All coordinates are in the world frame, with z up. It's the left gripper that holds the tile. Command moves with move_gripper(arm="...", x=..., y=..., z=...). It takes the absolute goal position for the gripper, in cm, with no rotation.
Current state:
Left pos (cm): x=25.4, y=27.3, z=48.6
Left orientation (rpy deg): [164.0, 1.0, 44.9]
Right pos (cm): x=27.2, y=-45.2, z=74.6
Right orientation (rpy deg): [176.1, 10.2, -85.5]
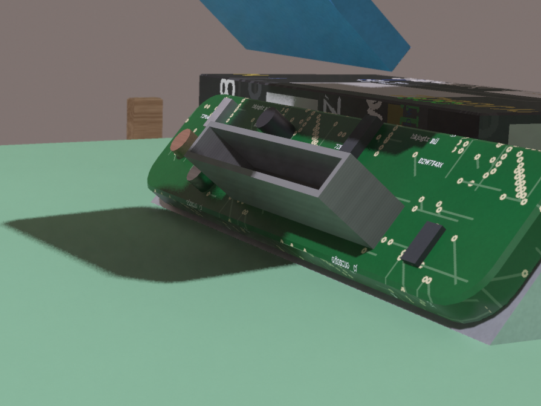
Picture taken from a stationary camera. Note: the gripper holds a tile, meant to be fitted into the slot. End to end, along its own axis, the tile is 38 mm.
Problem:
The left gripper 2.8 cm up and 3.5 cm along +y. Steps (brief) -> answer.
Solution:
Now at x=25.4, y=27.3, z=48.6
Move by x=0.0, y=3.5, z=2.8
x: 25.4 + 0.0 = 25.4
y: 27.3 + 3.5 = 30.8
z: 48.6 + 2.8 = 51.4
Final answer: move_gripper(arm="left", x=25.4, y=30.8, z=51.4)
